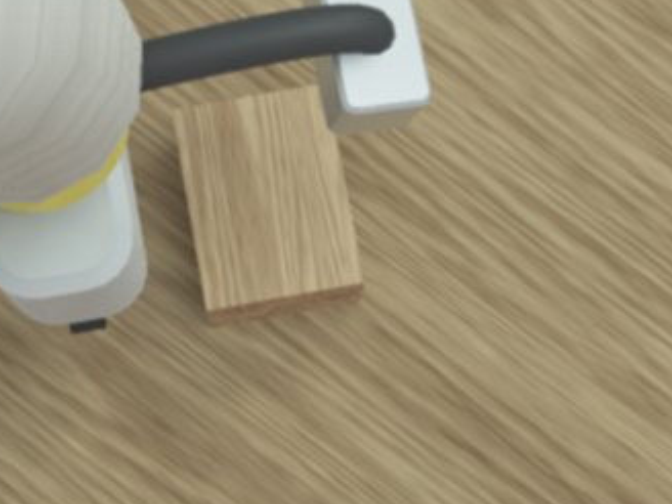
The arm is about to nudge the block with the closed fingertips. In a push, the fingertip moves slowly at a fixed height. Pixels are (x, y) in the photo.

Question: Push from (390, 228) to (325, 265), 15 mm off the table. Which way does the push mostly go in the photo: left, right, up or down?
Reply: left

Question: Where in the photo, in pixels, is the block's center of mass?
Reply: (267, 207)

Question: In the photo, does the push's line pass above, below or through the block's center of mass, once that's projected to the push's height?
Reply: Below it

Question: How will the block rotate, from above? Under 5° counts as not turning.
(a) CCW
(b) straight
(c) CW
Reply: c
